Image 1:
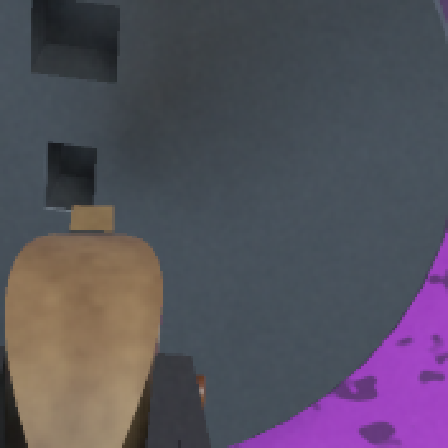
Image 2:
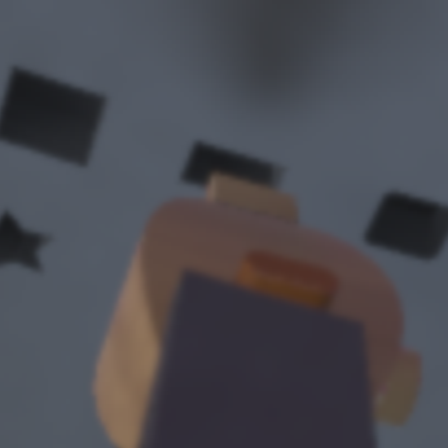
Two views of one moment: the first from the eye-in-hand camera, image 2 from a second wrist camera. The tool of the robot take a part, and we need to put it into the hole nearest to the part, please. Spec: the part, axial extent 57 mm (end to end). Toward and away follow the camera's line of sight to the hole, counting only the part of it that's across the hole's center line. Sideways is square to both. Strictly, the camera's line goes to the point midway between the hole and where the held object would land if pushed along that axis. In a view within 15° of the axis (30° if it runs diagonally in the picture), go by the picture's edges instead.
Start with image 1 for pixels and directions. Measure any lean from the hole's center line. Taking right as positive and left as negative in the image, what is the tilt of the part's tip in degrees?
-10°
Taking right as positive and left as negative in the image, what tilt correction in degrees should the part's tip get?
10°
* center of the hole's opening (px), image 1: (69, 179)
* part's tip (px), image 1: (92, 233)
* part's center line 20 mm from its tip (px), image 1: (83, 355)
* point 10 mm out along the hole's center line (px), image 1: (49, 227)
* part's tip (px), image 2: (248, 202)
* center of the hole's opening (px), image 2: (232, 175)
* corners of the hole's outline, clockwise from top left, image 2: (196, 141), (286, 168), (268, 207), (180, 181)
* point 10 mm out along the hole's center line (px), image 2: (223, 241)
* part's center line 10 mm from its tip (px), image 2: (247, 261)
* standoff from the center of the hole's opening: 8.8 mm
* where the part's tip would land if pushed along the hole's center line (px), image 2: (255, 145)
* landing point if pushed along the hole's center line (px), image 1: (107, 190)
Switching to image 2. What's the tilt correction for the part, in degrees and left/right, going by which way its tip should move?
3° right
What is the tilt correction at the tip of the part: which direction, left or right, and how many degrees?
Right, 3°
